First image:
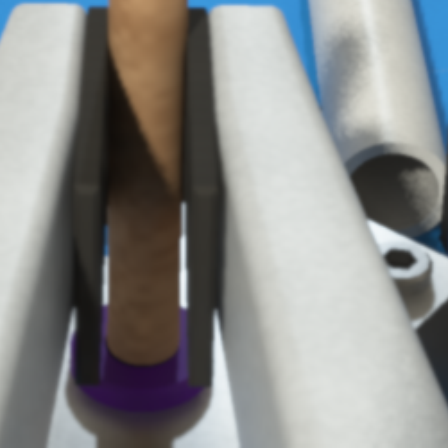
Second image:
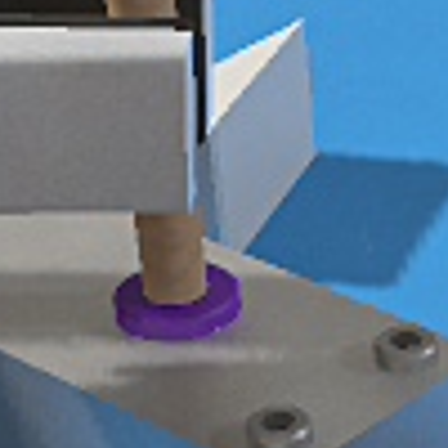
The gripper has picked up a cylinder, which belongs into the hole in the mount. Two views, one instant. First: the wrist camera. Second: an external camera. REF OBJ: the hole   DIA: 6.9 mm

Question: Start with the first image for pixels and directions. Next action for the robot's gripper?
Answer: It's lined up and straight, so push it straight in.
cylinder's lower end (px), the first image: (143, 340)
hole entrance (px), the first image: (142, 341)
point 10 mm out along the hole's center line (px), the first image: (142, 252)
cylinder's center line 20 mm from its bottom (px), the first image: (146, 158)
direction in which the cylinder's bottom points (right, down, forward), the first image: [-0.01, 0.91, 0.41]
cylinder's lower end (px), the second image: (175, 289)
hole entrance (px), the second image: (175, 289)
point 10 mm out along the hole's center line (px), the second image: (165, 205)
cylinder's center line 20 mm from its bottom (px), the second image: (154, 117)
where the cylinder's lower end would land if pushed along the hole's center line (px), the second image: (175, 290)
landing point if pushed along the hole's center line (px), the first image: (143, 341)
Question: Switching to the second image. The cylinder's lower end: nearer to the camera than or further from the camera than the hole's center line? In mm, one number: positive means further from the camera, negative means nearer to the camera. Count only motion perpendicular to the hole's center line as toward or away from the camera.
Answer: -0.1
